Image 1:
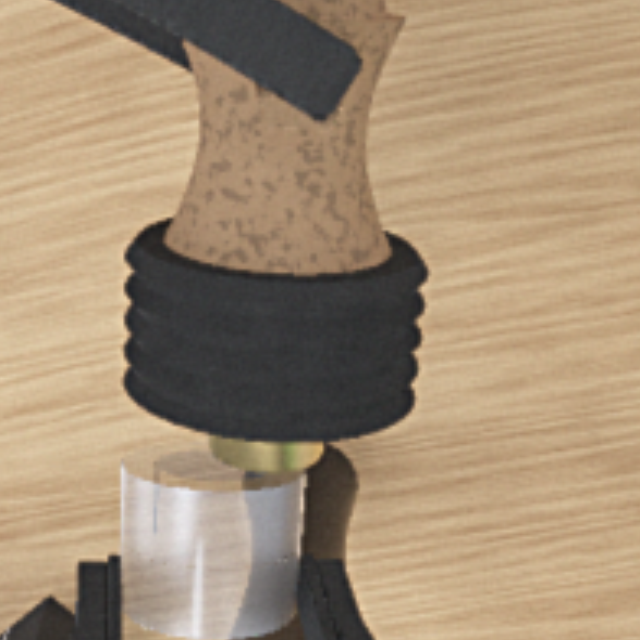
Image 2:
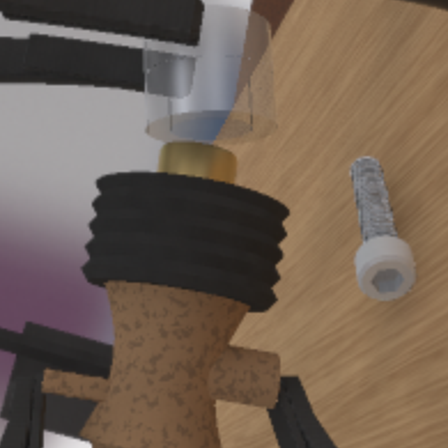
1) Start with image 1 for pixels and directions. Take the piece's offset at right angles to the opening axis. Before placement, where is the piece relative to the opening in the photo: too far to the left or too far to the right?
It's too far to the right.
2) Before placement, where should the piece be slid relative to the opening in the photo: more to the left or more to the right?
It should be slid more to the left.
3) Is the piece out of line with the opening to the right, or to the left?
right
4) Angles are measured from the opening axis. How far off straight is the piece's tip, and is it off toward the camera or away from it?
9.9°, away from the camera
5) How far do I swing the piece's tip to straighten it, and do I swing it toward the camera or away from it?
9.9°, toward the camera
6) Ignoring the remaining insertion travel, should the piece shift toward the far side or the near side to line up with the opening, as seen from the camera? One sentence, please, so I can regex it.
It should shift toward the far side.
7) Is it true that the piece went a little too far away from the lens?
No
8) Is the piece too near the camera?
Yes
